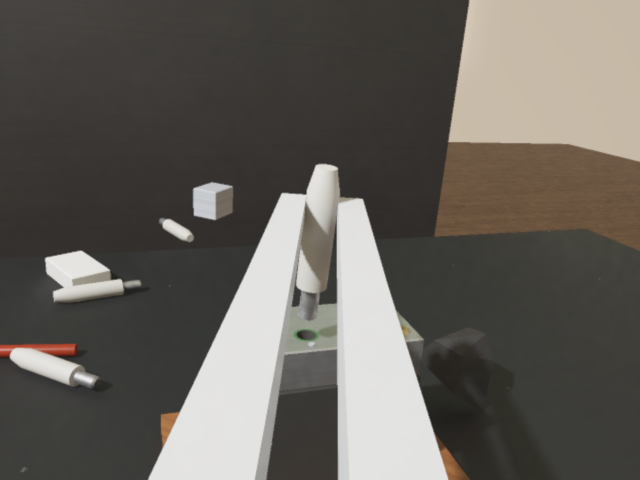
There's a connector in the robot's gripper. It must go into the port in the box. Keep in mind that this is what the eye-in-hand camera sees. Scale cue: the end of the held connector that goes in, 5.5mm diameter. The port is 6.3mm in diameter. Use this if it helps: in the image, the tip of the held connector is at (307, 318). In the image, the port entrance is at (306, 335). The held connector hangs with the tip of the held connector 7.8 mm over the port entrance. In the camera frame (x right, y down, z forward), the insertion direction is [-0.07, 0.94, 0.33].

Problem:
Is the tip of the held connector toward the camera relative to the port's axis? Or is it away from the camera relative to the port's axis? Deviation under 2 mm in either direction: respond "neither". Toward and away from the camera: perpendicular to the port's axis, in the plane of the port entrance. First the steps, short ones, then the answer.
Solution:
Tip at (307, 318), port at (306, 335)
Gap along the axis ≈ 7.8 mm
Pushed straight in, it lands at (305, 340)
Its miss has a component of 5.6 px toward the camera
Scale that way ≈ 1.62 px/mm
Offset = 5.6 / 1.62 = 3.5 mm
=> Toward

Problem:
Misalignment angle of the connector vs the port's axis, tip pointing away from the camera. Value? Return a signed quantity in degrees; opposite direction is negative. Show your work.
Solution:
If it were straight, the connector would be seen about 63° from end-on
It's seen about 60° from end-on
Its back end leans 63 - 60 = 3° toward the camera, so its tip points away from the camera
=> 3
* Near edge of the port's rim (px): (305, 340)
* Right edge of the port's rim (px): (316, 335)
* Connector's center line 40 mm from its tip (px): (323, 191)
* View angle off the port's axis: 61 deg
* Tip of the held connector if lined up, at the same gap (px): (307, 312)
